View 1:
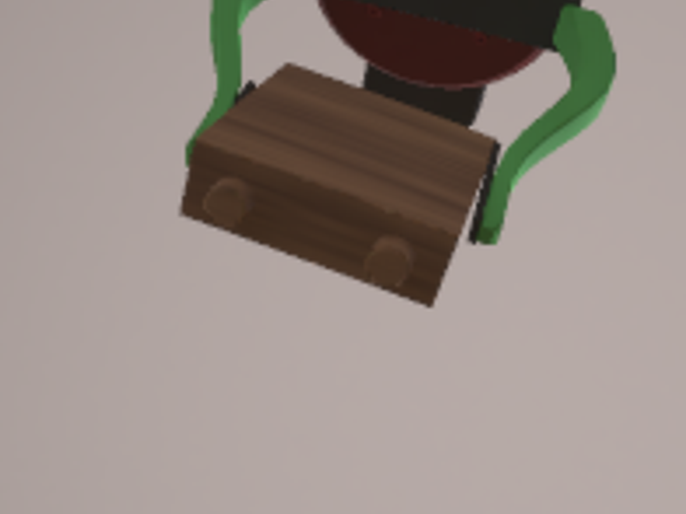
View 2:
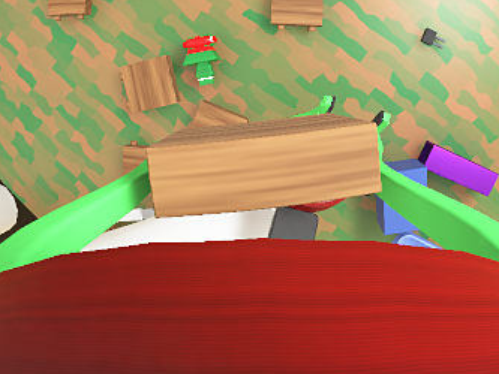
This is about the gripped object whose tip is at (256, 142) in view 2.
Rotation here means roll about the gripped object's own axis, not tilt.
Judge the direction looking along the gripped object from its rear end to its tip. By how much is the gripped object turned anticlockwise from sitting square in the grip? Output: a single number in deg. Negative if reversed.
6
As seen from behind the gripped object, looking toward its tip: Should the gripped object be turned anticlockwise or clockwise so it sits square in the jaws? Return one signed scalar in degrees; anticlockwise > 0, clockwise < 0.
-6
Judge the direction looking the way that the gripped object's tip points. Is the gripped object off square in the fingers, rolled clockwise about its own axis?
No
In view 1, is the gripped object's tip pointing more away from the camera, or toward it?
Toward
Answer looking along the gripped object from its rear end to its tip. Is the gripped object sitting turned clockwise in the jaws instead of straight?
No
